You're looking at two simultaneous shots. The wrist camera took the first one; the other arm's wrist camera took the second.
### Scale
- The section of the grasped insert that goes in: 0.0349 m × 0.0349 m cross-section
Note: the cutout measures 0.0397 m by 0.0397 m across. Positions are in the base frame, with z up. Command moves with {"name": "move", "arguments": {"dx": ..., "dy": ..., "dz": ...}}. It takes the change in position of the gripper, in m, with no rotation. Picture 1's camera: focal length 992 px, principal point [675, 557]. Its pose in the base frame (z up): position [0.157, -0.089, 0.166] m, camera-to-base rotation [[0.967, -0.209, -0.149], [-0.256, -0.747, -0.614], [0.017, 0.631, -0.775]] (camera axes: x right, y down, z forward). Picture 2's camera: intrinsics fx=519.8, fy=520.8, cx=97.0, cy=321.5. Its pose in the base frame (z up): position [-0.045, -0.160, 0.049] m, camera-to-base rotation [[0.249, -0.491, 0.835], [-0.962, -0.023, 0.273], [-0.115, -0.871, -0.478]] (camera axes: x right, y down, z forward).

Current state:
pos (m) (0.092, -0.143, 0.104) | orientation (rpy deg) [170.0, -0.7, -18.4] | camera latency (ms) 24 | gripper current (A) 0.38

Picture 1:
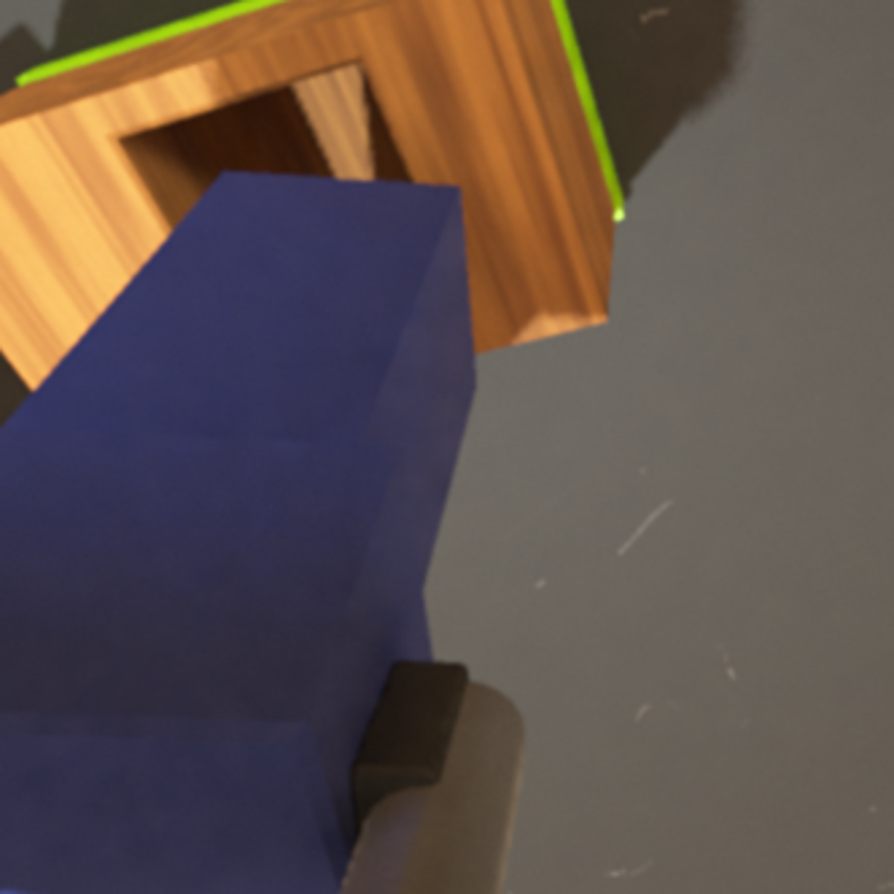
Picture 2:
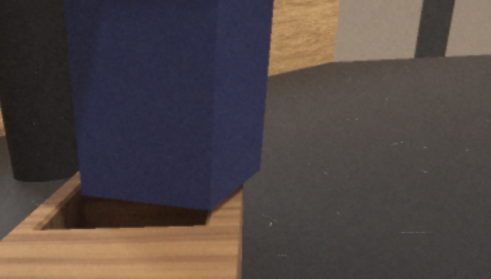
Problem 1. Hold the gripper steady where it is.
{"name": "move", "arguments": {"dx": 0.000, "dy": 0.000, "dz": 0.000}}
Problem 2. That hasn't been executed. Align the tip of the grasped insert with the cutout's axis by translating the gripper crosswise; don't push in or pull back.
{"name": "move", "arguments": {"dx": -0.006, "dy": 0.010, "dz": 0.000}}
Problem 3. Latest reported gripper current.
0.38 A
